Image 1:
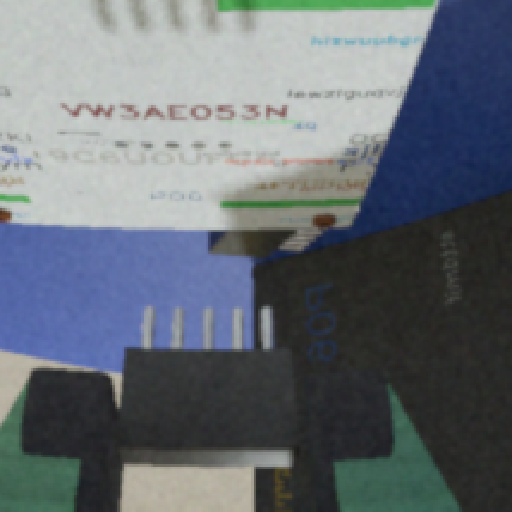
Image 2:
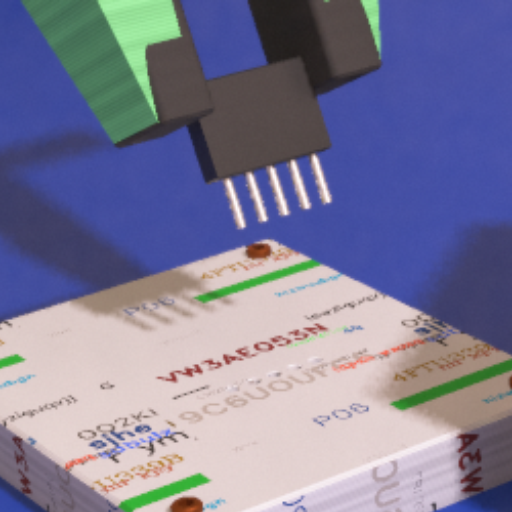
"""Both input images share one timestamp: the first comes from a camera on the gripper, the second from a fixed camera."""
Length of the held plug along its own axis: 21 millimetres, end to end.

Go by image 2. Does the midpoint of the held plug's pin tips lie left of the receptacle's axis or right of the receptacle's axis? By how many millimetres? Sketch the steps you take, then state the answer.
Leading end at (285, 215), receptacle at (274, 374)
Gap along the axis ≈ 22.8 mm
Pushed straight in, it lands at (302, 363)
Its miss has a component of 29.3 px right
Scale that way ≈ 6.92 px/mm
Offset = 29.3 / 6.92 = 4.2 mm
So: 4.2 mm right
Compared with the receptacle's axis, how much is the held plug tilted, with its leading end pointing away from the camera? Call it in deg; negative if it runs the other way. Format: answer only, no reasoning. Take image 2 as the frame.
-21
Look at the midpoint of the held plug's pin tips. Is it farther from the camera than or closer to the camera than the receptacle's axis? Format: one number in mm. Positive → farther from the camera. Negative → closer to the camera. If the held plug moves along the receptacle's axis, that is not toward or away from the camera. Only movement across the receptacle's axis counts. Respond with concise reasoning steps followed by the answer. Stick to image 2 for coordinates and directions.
Image 2: leading end at (285, 215), receptacle at (274, 374)
Image 1: leading end at (208, 311), receptacle at (172, 145)
Let g be the gap along the axis, d the offset away from image 2's camera, and s the offset to the right in image 2
s ≈ 4.2 mm
In image 2 it looks 22.0 mm out along the axis: 0.92 g + 0.4 d = 22.0
In image 1 it looks 20.3 mm out along the axis: 0.9 g - 0.39 d + 0.18 s = 20.3
Solving: g = 22.8 mm, d = 2.5 mm
So: 2.5
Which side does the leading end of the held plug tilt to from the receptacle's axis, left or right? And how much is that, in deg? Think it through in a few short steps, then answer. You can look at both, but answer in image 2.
Leading end at (285, 215)
20 mm back along its center line: (241, 76)
If it were straight, that would be at (269, 76)
The difference has a component of 27.8 px left
At about 7.27 px/mm, that's 27.8 / 7.27 = 3.8 mm
Its tail end leans asin(3.8 / 20) = 11° that way, so its leading end points right
So: 11° right
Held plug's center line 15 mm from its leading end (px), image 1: (207, 416)
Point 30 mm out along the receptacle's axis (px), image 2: (249, 175)
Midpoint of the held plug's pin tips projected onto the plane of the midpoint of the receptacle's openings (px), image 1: (209, 145)
